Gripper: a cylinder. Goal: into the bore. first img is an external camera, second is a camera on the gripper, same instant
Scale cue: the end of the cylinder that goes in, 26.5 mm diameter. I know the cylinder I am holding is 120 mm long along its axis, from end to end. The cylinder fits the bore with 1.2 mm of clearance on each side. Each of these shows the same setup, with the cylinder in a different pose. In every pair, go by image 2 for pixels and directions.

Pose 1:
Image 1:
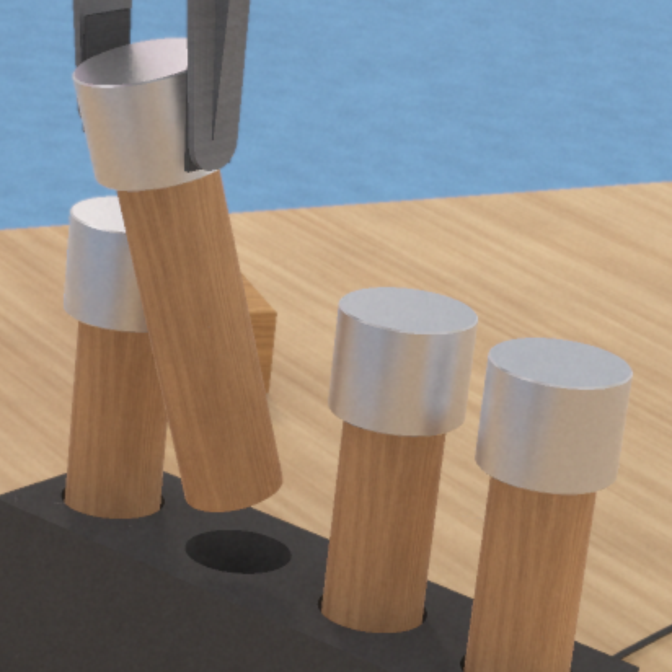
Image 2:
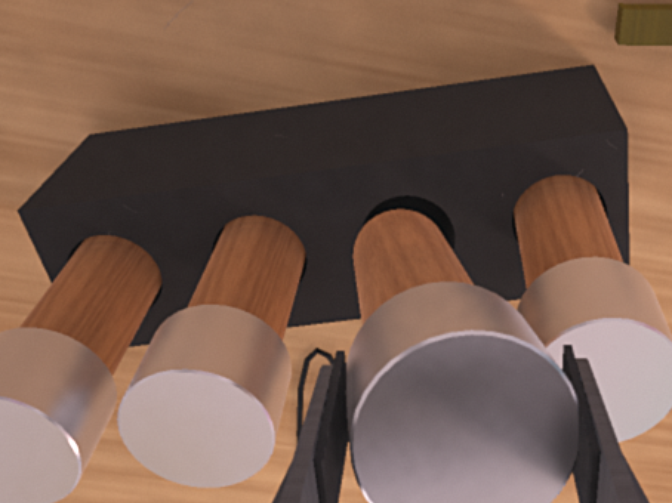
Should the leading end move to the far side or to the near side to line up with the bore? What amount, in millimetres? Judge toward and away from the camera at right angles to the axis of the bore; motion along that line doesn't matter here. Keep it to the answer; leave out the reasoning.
5 mm to the far side

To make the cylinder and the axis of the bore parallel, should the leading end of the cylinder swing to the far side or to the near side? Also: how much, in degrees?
15 degrees to the near side

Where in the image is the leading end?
(400, 256)

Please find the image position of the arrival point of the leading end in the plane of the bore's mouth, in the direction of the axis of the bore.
(402, 224)

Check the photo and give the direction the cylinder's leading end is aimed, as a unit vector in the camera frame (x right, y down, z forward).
[-0.15, -0.34, 0.93]

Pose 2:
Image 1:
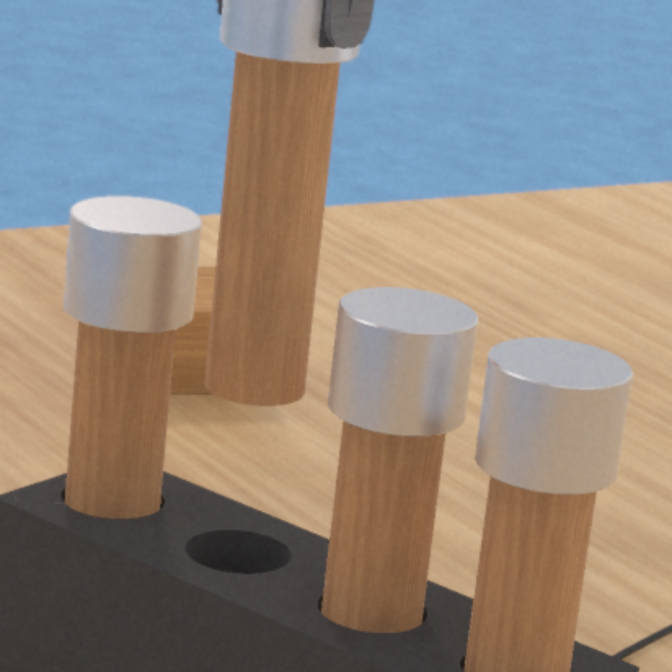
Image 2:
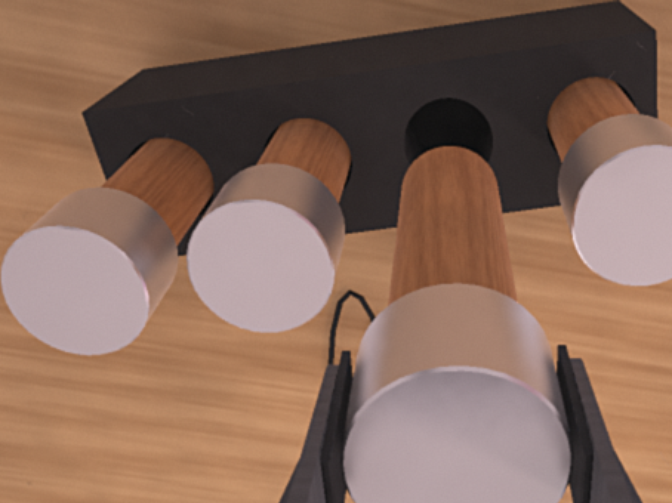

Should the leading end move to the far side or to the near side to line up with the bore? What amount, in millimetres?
0 mm

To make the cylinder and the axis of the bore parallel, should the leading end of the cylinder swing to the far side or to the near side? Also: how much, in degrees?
0 degrees

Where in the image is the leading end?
(449, 193)

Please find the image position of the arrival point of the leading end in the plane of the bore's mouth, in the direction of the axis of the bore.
(448, 143)

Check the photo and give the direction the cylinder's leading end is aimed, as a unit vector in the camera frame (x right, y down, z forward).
[-0.02, -0.51, 0.86]
